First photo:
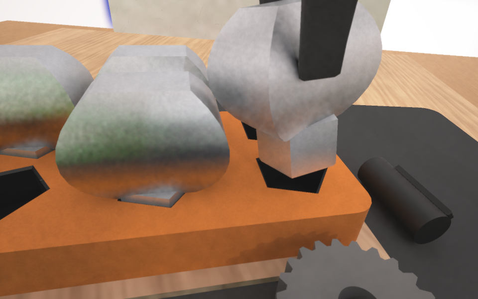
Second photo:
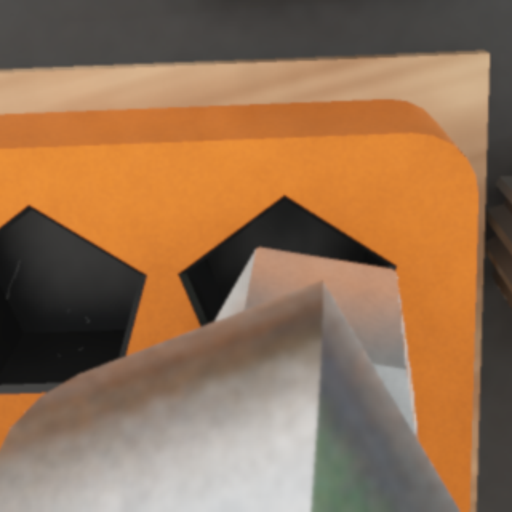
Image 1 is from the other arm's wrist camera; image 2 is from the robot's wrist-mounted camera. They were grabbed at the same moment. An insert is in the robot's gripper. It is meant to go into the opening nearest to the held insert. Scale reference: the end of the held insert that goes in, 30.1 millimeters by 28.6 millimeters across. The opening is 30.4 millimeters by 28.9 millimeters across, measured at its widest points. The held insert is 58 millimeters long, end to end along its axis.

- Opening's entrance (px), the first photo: (291, 169)
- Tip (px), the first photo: (297, 157)
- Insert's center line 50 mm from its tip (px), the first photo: (293, 27)
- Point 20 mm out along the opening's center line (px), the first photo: (299, 129)
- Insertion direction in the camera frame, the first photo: [-0.05, 0.83, 0.55]
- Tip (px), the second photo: (311, 330)
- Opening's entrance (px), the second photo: (288, 302)
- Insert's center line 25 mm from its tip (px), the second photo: (301, 480)
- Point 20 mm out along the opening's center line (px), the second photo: (292, 380)
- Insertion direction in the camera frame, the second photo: [0.00, -0.24, 0.97]
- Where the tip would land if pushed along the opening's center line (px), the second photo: (308, 300)
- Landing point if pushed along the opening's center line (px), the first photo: (294, 173)

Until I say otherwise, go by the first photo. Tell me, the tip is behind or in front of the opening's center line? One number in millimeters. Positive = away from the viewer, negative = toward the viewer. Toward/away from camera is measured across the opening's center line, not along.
-2.6

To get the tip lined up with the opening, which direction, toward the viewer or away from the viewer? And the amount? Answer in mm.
Away, 2.6 mm

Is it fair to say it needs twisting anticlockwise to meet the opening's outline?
No

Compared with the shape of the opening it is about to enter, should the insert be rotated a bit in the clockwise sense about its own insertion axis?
Yes

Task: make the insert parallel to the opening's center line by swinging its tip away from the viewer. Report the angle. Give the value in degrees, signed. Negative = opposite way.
+1

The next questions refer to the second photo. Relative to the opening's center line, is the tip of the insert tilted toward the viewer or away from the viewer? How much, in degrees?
Toward, 9 degrees

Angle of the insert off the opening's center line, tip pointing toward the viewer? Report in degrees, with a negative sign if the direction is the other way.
+9
